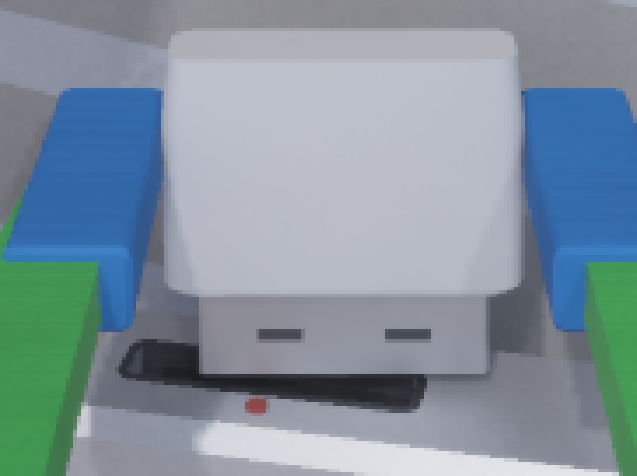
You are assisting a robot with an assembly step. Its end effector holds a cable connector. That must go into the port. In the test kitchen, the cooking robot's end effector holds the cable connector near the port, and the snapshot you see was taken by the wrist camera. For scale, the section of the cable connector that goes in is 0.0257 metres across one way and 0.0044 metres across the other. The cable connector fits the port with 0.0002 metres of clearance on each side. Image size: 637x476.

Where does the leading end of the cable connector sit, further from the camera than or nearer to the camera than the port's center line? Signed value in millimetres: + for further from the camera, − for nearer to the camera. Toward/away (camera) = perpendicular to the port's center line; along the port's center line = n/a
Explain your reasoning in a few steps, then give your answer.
Leading end at (343, 363), port at (271, 375)
Gap along the axis ≈ 1.2 mm
Pushed straight in, it lands at (343, 375)
Its miss has a component of 1.6 px nearer to the camera
Scale that way ≈ 6.32 px/mm
Offset = 1.6 / 6.32 = 0.3 mm
So: -0.3

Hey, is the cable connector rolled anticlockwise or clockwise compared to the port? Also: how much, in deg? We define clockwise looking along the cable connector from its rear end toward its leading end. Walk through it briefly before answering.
Across its leading end, its midline runs from (201, 364) to (486, 363)
Matched to the port, that would run from (206, 348) to (485, 380)
So it's rolled about 13° anticlockwise
So: 13° anticlockwise

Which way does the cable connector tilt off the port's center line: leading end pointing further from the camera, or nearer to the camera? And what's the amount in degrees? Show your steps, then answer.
Leading end at (343, 363)
30 mm back along its center line: (342, 48)
If it were straight, that would be at (341, 53)
The difference has a component of 6.1 px further from the camera
At about 4.69 px/mm, that's 6.1 / 4.69 = 1.3 mm
Its rear end leans asin(1.3 / 30) = 2° that way, so its leading end points nearer to the camera
So: 2° nearer
